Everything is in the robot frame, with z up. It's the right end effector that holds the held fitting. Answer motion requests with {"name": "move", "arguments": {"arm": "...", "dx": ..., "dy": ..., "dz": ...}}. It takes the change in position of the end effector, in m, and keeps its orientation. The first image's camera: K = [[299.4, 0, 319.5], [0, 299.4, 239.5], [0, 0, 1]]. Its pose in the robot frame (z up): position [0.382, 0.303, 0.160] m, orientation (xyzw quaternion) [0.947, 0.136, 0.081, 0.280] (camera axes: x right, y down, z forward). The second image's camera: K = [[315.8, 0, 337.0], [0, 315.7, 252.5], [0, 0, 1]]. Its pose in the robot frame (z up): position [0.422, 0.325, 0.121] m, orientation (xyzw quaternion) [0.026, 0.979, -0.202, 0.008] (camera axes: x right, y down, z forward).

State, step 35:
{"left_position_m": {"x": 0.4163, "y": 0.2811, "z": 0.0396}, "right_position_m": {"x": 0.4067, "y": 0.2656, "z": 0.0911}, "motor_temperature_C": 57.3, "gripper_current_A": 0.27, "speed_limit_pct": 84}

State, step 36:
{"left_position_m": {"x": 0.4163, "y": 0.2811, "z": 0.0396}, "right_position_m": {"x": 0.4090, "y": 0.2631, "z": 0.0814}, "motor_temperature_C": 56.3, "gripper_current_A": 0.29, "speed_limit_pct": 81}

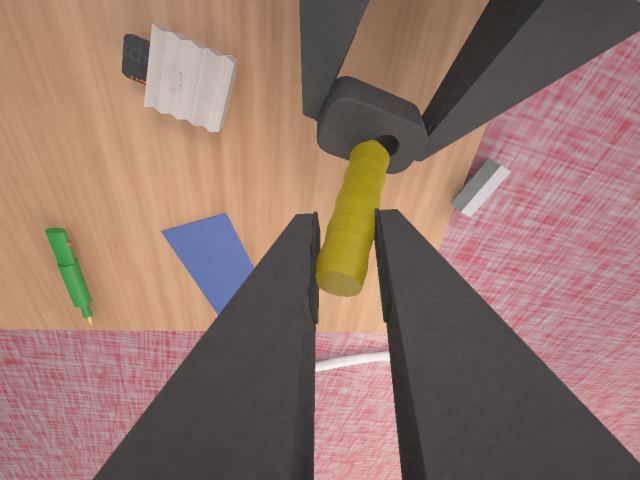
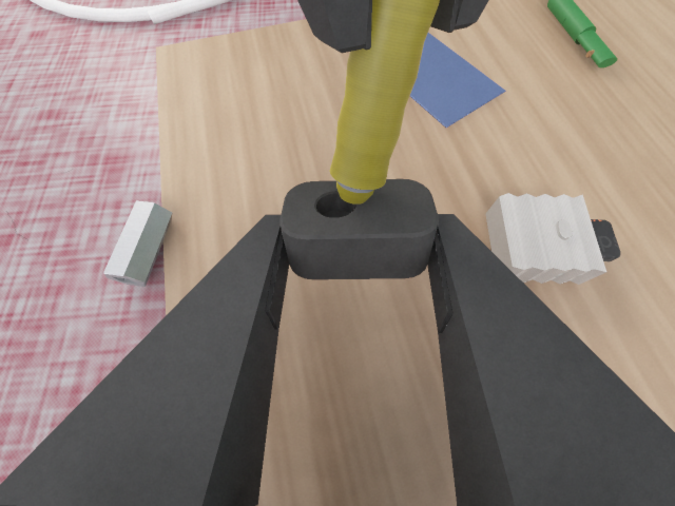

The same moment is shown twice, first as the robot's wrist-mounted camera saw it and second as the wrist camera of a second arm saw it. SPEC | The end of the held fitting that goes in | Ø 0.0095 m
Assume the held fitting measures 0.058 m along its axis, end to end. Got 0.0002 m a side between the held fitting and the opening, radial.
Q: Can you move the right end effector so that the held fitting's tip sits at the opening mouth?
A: {"name": "move", "arguments": {"arm": "right", "dx": 0.0046, "dy": 0.0015, "dz": -0.0005}}

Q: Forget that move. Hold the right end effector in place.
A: {"name": "move", "arguments": {"arm": "right", "dx": 0.0000, "dy": 0.0000, "dz": 0.0000}}
